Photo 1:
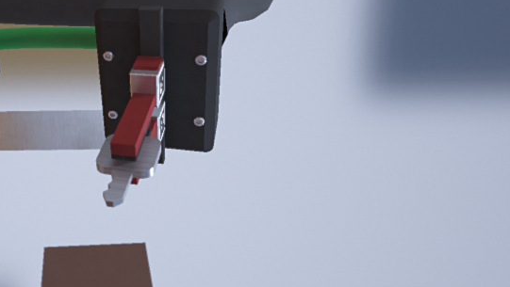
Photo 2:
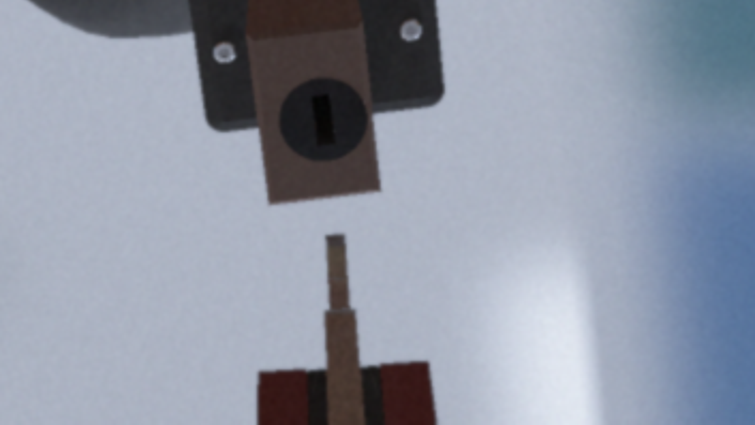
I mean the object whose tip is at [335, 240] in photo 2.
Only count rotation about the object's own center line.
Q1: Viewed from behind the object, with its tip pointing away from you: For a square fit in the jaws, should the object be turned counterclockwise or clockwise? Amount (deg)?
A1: 0°
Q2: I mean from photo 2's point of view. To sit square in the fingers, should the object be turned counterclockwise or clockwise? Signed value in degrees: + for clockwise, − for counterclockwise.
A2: 0
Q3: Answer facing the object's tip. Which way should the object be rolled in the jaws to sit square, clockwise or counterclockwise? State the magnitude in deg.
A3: 0°
